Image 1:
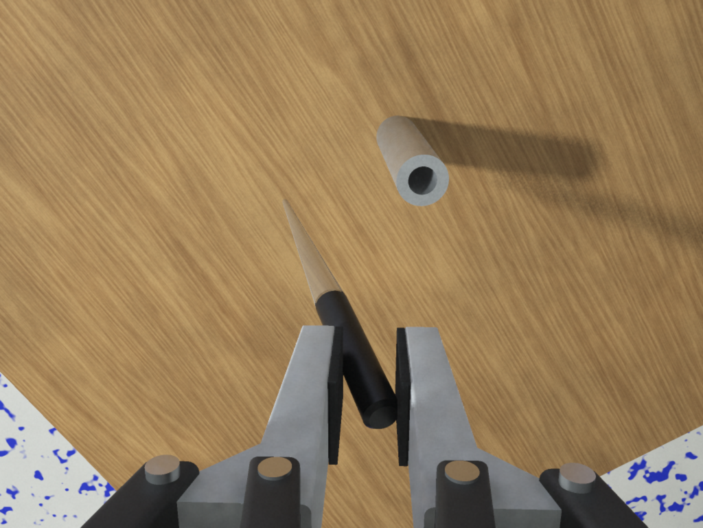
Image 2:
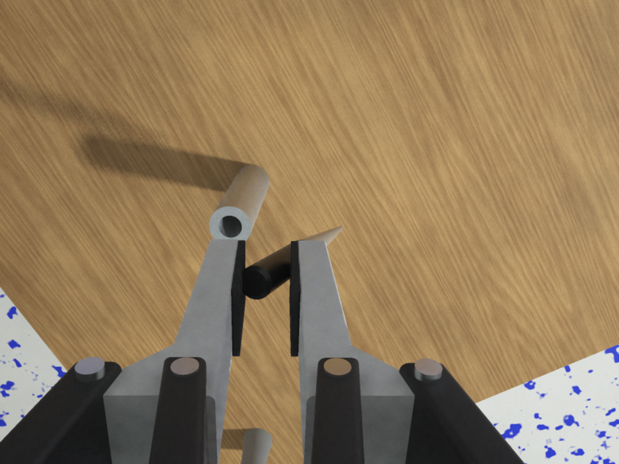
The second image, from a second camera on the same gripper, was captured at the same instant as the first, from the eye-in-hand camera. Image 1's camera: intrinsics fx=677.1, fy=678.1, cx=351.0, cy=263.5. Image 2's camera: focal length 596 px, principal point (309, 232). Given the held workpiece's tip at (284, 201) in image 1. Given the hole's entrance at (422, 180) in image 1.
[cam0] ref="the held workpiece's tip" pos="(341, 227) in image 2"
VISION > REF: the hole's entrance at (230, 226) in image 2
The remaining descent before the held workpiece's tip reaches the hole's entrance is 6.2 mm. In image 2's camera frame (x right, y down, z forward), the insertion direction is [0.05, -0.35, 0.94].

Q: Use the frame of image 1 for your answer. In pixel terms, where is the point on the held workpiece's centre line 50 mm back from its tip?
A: (328, 296)
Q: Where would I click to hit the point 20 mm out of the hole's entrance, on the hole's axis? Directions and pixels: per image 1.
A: (433, 199)
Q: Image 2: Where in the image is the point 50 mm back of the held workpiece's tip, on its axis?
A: (304, 251)
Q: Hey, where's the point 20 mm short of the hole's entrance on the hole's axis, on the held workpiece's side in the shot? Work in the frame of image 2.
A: (220, 245)
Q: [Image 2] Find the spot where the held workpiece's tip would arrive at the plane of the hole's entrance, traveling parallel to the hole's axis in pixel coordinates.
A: (341, 222)
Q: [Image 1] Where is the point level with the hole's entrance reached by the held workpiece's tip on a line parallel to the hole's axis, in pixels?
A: (285, 195)
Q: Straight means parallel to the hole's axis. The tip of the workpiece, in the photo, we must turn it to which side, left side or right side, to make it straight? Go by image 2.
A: left
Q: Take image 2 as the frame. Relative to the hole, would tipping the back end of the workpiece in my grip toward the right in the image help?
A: Yes
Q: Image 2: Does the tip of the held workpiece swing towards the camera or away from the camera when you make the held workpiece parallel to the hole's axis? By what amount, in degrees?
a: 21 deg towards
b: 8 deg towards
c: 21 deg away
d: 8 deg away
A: b
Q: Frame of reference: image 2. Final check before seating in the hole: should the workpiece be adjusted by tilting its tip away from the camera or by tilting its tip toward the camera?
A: It should be adjusted by tilting its tip 8° toward the camera.
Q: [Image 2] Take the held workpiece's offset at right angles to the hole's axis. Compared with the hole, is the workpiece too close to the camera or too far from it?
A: Too close
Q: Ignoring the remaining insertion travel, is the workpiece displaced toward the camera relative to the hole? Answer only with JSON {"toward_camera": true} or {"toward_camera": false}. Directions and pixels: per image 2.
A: {"toward_camera": true}
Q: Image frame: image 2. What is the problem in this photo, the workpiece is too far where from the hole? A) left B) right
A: B
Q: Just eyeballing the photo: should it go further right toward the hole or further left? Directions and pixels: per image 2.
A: It should go further left.
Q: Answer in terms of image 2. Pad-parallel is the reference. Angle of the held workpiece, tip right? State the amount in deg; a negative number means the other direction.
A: 19
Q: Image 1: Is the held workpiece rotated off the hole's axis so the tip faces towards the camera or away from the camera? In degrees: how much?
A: towards, 14 deg
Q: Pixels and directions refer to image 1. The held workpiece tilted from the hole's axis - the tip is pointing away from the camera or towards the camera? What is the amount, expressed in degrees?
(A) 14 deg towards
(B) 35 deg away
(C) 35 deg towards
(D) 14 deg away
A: A
